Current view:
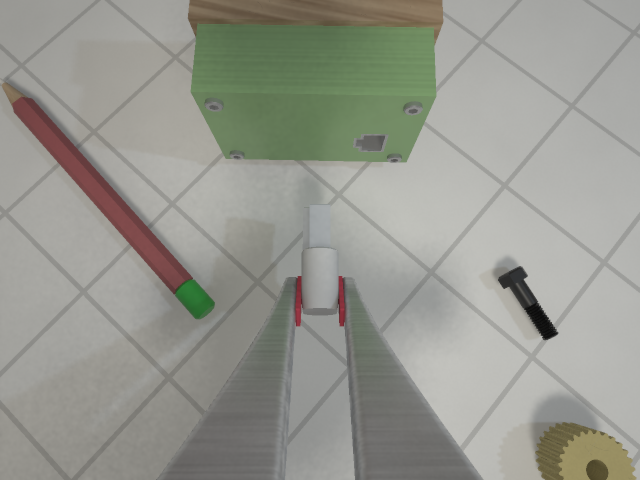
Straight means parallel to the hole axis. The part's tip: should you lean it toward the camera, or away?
toward
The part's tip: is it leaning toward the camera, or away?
away
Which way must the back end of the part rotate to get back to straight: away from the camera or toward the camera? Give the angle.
Away from the camera, 4°
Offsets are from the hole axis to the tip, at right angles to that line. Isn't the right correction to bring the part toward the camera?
No
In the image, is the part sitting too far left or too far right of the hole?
Left
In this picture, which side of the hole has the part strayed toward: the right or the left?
It has strayed toward the left.
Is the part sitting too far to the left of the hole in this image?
Yes
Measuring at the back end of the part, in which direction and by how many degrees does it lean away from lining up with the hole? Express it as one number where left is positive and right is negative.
-2°
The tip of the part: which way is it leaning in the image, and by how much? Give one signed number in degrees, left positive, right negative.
2°
